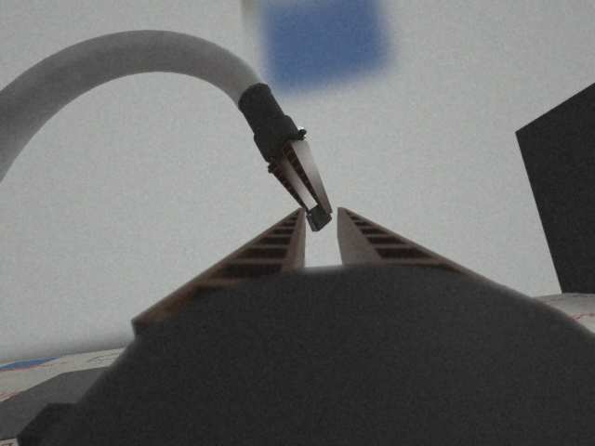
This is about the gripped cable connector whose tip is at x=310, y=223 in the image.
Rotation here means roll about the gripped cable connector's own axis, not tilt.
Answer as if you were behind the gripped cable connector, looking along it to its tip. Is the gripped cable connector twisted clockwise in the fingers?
no
